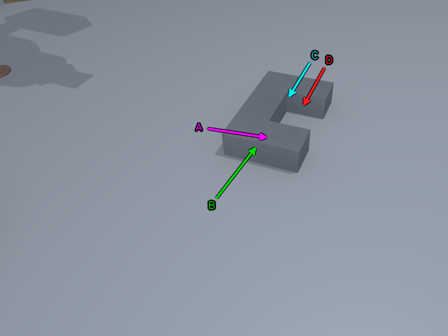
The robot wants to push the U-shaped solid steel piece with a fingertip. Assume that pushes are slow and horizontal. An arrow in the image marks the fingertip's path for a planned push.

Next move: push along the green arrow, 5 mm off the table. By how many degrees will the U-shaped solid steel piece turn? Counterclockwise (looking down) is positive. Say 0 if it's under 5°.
0
